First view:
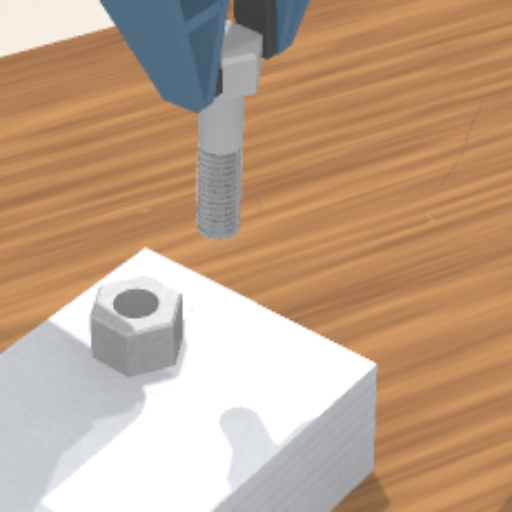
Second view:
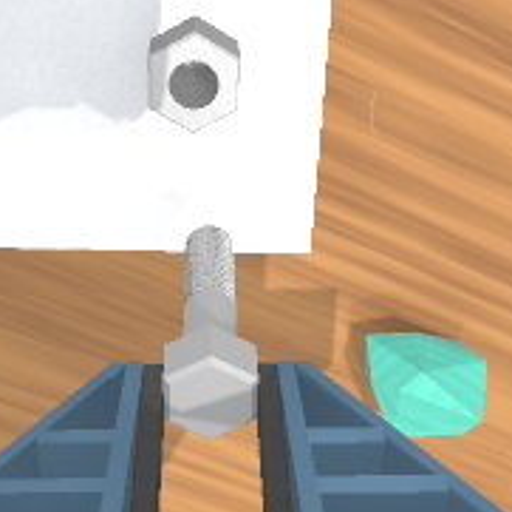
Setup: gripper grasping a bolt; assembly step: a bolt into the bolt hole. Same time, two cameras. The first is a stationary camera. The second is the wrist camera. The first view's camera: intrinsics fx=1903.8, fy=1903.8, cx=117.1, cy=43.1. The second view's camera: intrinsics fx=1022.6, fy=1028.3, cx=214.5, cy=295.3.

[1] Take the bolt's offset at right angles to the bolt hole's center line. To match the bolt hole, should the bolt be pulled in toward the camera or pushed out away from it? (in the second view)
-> Pulled in

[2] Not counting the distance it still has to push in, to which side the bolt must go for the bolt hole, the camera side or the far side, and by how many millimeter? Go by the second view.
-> To the camera side, 13.7 mm.

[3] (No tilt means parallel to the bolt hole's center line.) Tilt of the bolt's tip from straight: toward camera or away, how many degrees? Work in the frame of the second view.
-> Toward, 3°

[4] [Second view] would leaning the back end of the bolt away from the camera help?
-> no
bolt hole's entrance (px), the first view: (136, 303)
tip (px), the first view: (218, 227)
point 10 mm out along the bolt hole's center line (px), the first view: (133, 247)
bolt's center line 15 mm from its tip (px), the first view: (220, 136)
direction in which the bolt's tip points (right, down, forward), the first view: [0.01, 0.84, 0.55]
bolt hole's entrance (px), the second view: (193, 85)
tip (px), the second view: (209, 244)
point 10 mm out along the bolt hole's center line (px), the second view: (193, 113)
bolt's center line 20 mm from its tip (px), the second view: (209, 342)
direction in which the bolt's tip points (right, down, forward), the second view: [-0.01, -0.56, 0.83]
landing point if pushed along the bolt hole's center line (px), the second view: (208, 180)
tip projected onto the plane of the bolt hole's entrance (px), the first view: (220, 334)
